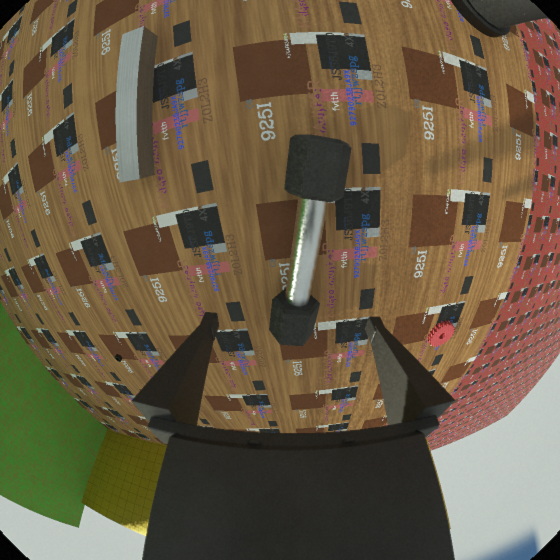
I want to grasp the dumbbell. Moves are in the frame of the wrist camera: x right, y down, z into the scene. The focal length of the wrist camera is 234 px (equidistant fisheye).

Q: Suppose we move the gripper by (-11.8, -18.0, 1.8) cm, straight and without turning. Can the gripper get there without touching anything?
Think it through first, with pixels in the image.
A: Path of the gripper's tip: (294, 322) to (162, 114)
Height above the table: 9.9 cm to -0.7 cm
After 14.6 cm, a finger hits the solid steel bar at (130, 160).
Answer: No

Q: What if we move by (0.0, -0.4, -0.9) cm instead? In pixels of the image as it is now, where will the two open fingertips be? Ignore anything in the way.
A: (214, 315) and (371, 319)

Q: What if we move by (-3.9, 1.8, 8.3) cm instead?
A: (203, 322) and (297, 326)
